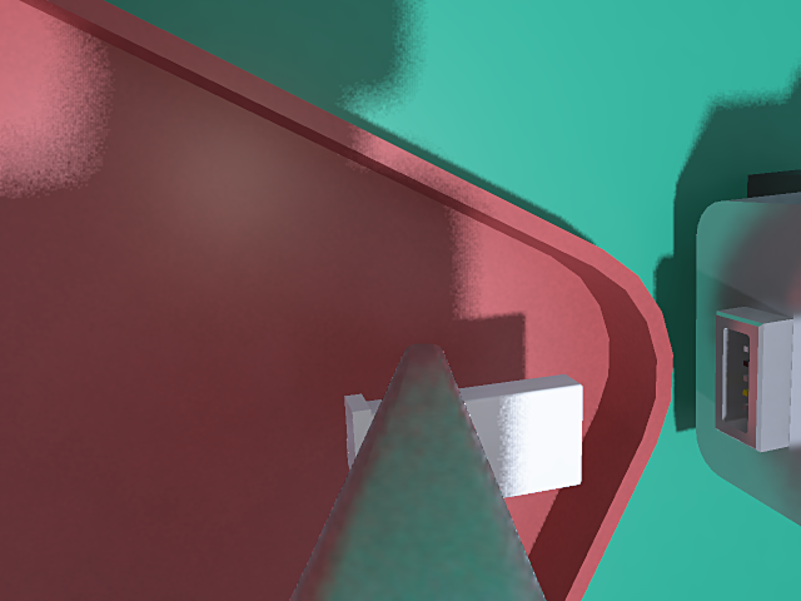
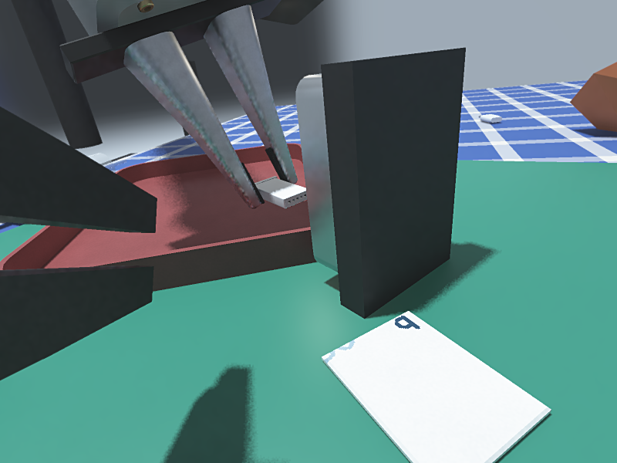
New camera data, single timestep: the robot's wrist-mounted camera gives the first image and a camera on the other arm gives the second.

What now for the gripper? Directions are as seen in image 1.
Move the held plug 2.2 mm up in the image and 0.9 mm towards the camera. Then push it straight in.

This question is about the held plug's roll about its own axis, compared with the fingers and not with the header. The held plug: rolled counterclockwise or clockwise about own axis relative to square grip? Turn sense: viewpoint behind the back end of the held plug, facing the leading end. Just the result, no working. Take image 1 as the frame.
counterclockwise

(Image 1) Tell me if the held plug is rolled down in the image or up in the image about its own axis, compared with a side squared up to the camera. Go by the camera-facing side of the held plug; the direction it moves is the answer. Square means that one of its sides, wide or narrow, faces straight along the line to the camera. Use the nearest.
down
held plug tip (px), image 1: (574, 428)
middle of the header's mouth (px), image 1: (735, 380)
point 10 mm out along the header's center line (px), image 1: (668, 392)
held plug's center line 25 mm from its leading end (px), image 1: (375, 460)
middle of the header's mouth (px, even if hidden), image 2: (341, 210)
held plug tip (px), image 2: (297, 198)
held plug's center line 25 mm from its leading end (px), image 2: (265, 186)
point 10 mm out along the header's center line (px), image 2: (323, 204)
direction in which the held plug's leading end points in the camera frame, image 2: [0.61, 0.29, -0.74]
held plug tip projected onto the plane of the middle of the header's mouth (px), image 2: (337, 212)
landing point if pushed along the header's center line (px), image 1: (735, 397)
